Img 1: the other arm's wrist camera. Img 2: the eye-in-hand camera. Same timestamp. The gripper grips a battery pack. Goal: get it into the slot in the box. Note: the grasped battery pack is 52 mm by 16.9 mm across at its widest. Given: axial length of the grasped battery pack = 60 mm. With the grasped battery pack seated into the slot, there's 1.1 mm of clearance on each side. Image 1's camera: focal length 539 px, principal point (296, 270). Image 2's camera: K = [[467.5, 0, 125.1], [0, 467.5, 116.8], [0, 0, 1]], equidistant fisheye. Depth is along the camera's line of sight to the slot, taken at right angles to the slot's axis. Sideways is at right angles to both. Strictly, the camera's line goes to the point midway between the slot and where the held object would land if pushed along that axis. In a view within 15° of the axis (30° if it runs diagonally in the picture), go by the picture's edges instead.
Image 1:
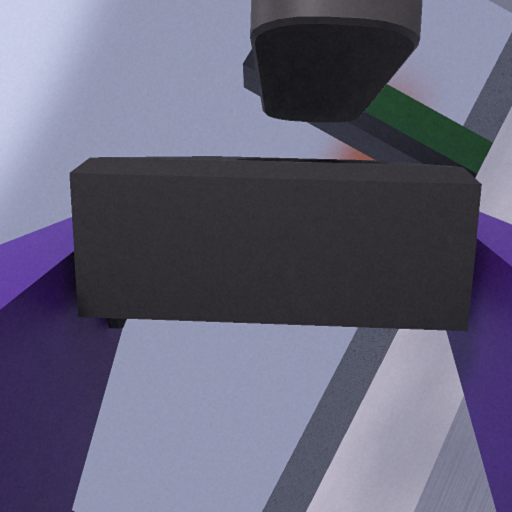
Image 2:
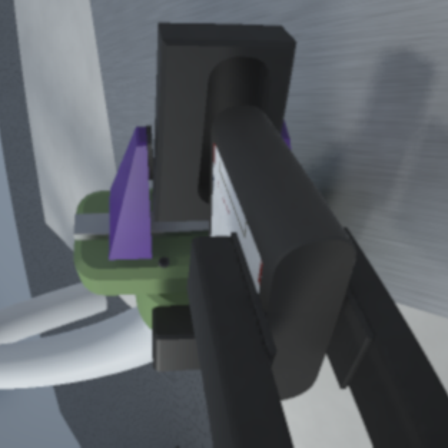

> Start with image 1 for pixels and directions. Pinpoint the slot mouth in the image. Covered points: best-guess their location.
(312, 159)

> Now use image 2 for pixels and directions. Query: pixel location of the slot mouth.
(232, 138)

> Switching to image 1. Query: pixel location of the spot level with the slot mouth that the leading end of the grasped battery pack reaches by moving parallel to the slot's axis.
(317, 160)

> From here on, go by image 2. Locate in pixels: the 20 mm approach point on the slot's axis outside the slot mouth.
(247, 177)

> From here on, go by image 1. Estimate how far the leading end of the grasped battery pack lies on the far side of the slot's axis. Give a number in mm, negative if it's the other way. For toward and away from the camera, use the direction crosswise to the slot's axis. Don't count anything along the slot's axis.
-11

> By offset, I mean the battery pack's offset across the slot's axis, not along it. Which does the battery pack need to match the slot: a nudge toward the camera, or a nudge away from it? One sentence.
It needs a nudge away from the camera.

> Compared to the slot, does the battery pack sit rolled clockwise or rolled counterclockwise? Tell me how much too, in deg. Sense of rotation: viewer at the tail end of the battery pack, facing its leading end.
4° counterclockwise

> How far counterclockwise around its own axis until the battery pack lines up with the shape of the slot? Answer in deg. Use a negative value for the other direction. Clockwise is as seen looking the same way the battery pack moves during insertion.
-4

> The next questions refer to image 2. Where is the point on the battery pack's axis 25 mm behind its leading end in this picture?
(257, 234)

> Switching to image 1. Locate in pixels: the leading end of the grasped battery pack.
(320, 90)

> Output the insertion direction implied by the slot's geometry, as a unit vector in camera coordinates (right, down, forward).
[-0.03, 0.98, 0.21]

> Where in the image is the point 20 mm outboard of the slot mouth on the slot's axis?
(317, 24)

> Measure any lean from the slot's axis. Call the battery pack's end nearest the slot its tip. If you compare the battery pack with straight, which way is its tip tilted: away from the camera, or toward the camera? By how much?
Toward the camera, 6 degrees

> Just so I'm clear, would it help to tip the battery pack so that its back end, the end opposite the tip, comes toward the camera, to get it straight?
Yes

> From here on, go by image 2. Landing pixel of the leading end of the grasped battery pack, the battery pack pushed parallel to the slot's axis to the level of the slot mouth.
(231, 166)

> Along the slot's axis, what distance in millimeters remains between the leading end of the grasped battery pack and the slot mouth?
9 mm

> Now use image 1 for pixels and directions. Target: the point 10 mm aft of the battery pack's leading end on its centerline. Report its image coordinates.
(323, 13)

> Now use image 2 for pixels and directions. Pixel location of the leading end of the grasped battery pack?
(237, 184)

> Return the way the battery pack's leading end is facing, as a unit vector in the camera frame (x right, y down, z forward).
[-0.02, -0.40, 0.92]

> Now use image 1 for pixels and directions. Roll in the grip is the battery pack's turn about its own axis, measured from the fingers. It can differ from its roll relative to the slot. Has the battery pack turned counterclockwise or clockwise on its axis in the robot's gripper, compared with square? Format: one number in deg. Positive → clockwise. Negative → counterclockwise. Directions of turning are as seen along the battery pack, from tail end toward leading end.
-4
